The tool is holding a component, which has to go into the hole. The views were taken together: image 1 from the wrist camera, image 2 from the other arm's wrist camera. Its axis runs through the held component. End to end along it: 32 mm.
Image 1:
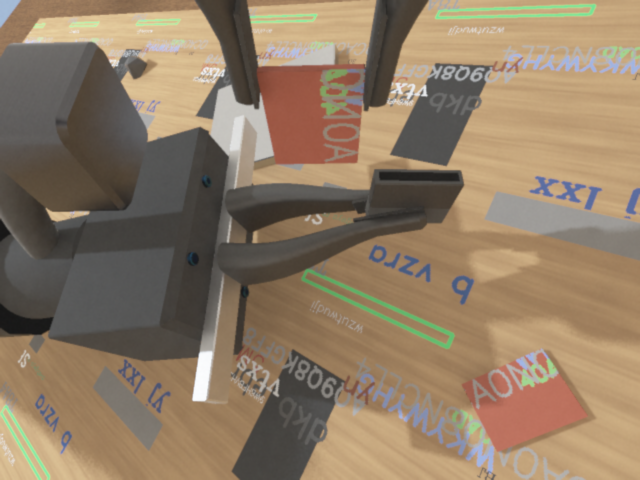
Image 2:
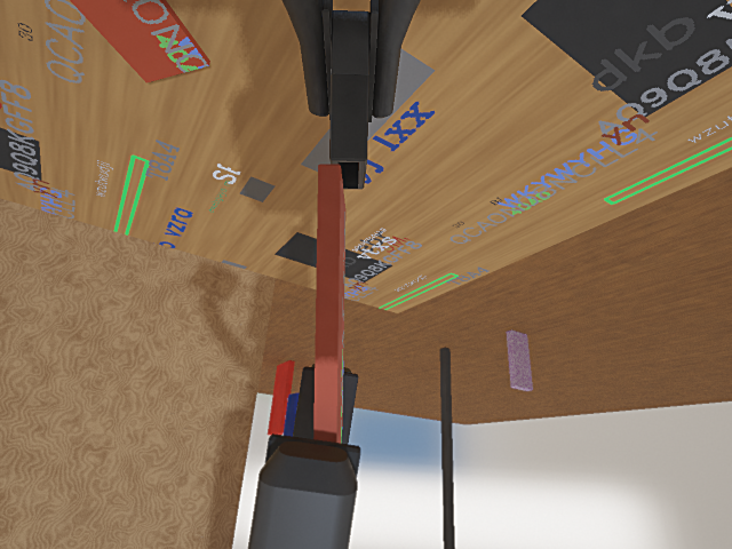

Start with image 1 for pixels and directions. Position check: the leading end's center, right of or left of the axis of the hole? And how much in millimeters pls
Left, 31.5 mm
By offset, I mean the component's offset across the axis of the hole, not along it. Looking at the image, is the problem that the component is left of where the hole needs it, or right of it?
It's left of it.
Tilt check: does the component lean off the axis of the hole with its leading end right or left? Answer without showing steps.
Right
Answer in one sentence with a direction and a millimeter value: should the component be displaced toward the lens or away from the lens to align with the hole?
It should be displaced 8.2 mm away from the lens.
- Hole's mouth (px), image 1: (419, 176)
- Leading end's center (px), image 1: (316, 161)
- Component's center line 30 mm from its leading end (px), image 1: (311, 75)
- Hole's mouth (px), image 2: (349, 177)
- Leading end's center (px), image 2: (335, 191)
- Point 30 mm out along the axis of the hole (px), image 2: (346, 330)
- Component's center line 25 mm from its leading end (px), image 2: (331, 399)
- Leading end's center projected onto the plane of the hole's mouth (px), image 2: (336, 124)
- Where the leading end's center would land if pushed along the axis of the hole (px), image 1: (316, 177)
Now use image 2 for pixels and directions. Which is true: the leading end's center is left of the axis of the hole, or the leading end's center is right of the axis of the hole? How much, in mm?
Left, 2.1 mm
